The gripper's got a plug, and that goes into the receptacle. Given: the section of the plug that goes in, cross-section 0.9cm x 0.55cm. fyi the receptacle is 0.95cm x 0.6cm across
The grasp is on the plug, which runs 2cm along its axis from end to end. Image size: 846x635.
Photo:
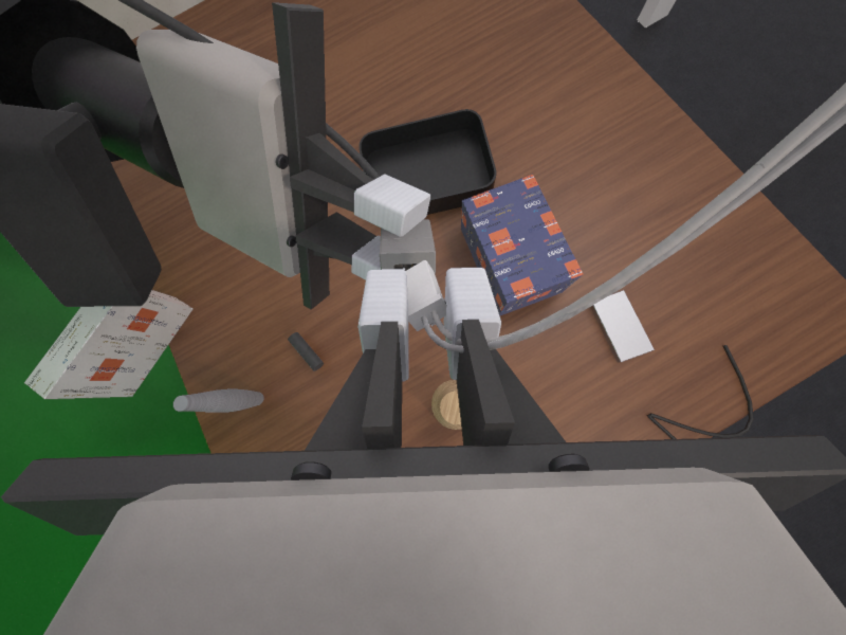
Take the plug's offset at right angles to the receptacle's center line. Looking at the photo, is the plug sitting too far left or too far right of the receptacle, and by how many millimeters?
Too far right, 2.7 mm
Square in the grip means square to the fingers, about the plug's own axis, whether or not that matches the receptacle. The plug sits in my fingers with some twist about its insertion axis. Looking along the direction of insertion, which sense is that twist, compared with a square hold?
Counterclockwise
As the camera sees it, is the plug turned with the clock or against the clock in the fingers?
against
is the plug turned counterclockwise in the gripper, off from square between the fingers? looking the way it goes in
yes
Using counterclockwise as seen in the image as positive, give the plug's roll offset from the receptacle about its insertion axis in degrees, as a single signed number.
29
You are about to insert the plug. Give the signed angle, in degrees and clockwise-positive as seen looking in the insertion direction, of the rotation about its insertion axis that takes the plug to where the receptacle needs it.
+29°
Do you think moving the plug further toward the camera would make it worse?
Yes
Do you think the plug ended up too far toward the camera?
Yes
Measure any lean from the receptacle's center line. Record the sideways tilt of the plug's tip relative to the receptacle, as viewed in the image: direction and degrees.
Left, 6°
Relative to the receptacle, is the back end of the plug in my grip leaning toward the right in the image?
Yes
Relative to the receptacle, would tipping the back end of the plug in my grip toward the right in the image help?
No
